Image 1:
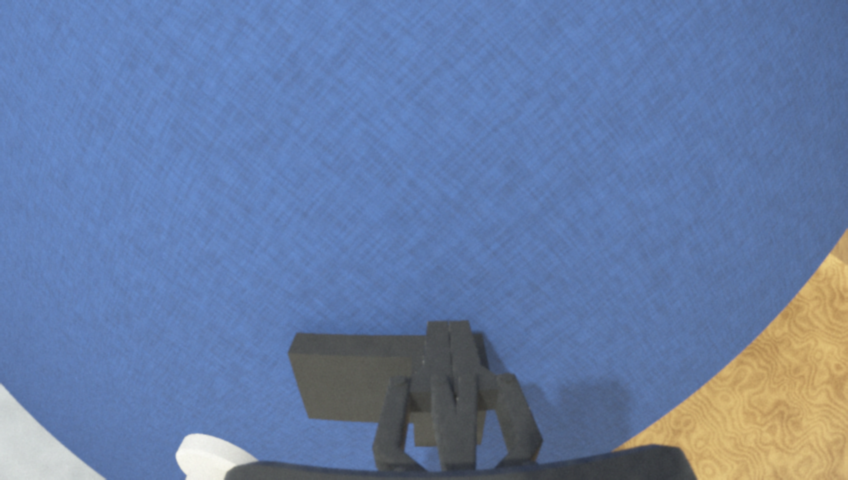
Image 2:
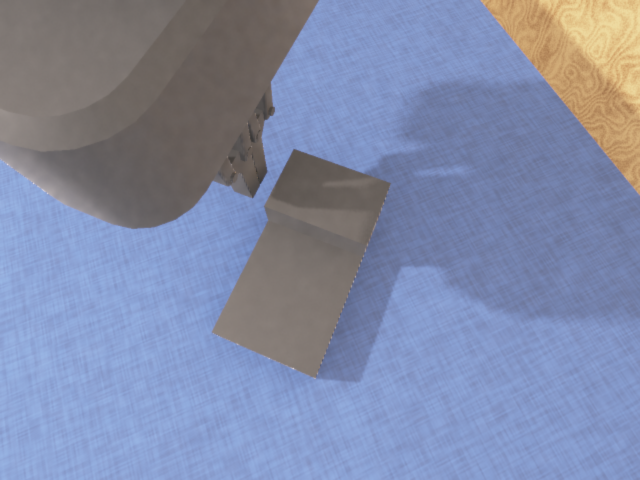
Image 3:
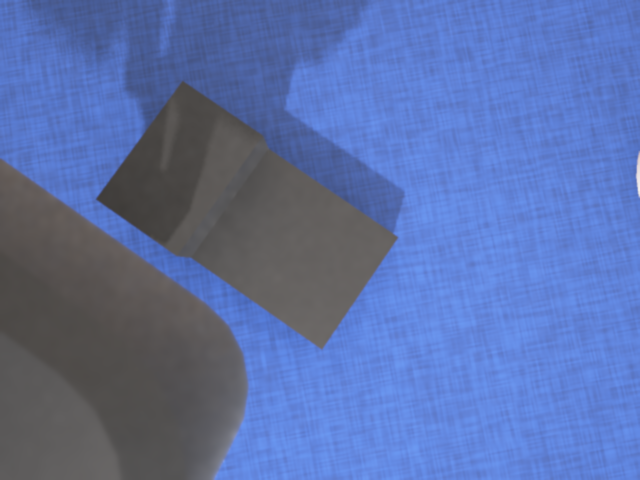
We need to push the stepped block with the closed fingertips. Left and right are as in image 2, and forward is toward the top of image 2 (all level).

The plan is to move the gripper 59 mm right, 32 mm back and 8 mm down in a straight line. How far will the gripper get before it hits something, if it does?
About 13 mm
